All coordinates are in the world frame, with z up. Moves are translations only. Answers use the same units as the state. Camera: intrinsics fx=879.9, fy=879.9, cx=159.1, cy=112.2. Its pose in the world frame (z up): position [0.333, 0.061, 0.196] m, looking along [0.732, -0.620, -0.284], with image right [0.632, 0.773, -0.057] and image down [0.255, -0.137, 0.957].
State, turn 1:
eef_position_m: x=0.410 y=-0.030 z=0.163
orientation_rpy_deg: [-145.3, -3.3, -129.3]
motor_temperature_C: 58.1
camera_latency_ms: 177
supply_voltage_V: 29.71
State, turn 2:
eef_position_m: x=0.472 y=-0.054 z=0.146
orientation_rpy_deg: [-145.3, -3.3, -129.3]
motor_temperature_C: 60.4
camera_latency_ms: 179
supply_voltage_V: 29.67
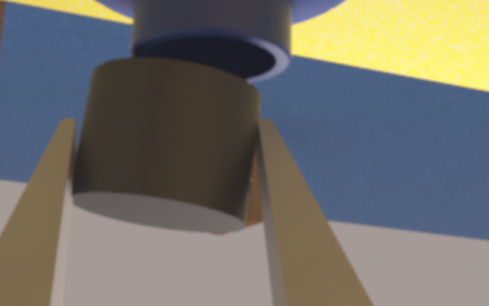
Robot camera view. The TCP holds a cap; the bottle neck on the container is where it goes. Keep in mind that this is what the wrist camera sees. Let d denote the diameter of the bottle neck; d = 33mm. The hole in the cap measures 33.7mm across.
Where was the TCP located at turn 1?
x=0.410 y=-0.030 z=0.163
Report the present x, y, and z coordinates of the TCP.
x=0.472 y=-0.054 z=0.146
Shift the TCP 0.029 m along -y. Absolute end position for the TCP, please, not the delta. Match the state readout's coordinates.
x=0.472 y=-0.083 z=0.146
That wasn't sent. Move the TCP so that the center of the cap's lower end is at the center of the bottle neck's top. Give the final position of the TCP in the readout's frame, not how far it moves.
x=0.469 y=-0.043 z=0.143
